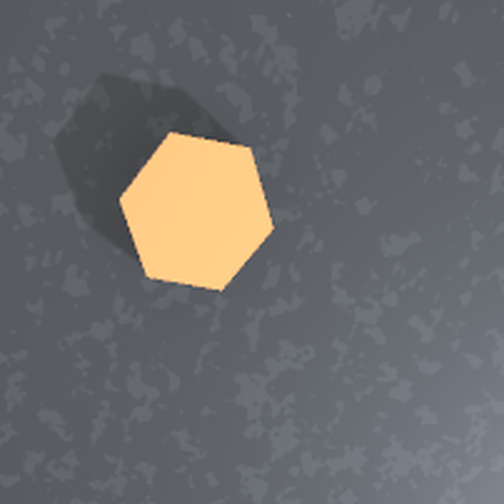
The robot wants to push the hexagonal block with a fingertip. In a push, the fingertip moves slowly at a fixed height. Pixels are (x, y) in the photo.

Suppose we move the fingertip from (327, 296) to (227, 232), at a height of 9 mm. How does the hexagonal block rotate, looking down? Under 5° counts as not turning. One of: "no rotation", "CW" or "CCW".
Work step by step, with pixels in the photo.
In the photo, it goes mostly left.
The center of mass is at (195, 211).
The push's line passes through the center of mass.
Pushing left, through the center of mass, slides it with almost no turn.
Answer: no rotation
